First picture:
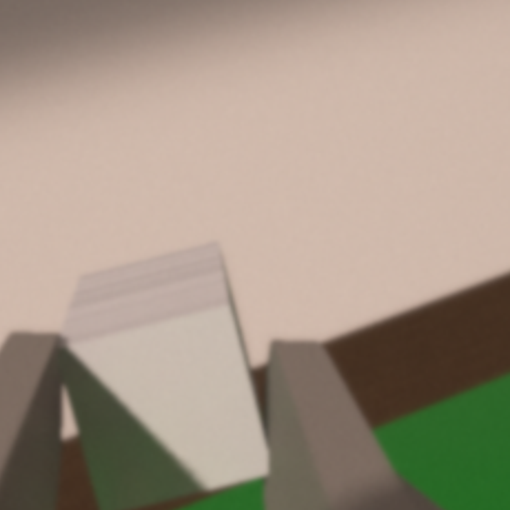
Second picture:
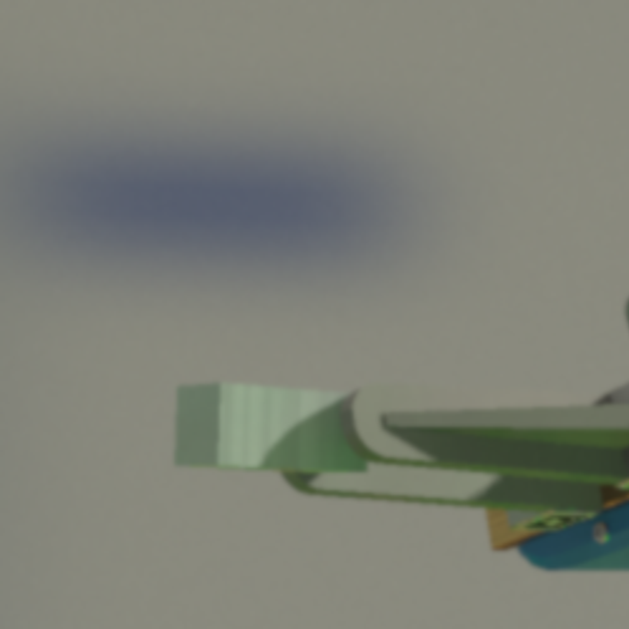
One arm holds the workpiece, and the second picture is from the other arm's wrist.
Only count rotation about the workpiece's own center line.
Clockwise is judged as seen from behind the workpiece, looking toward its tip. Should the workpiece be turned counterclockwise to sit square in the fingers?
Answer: no

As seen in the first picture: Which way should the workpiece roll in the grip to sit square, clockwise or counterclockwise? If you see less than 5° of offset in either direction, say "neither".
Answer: clockwise

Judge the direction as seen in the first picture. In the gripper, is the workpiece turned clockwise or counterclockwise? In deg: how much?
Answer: 16° counterclockwise
